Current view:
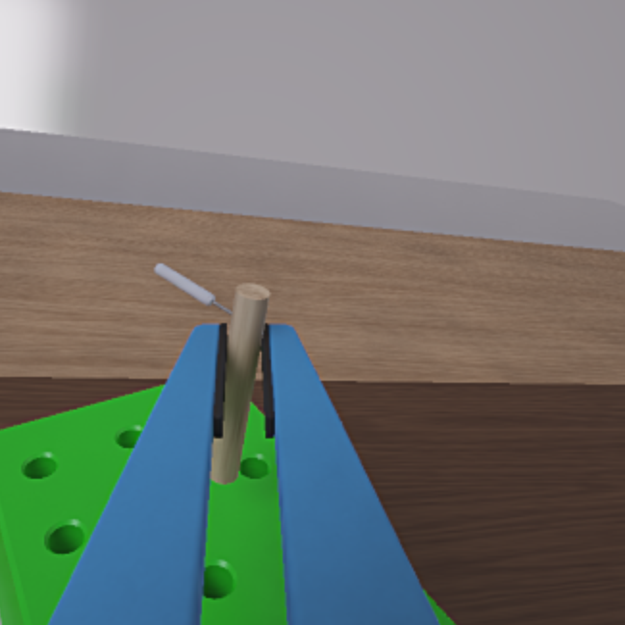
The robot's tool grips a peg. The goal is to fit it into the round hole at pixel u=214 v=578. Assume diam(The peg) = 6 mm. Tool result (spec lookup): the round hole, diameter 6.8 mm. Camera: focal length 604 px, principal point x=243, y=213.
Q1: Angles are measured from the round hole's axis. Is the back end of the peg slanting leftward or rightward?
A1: It slants rightward.

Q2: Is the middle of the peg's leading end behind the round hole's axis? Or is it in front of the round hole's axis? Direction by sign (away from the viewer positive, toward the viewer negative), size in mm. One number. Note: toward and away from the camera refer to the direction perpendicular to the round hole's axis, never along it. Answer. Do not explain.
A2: 11.6

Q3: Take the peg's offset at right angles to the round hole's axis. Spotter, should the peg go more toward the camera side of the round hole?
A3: Yes
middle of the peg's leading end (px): x=222, y=472
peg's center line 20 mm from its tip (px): x=237, y=385
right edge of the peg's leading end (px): x=238, y=474
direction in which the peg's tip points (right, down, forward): [-0.14, 0.94, 0.32]
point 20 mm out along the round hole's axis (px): x=220, y=491

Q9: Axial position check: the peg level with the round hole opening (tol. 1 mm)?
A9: no
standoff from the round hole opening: 13.6 mm
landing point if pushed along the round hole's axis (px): x=219, y=526
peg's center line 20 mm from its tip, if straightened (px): x=228, y=384
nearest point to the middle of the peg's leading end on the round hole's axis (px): x=218, y=520
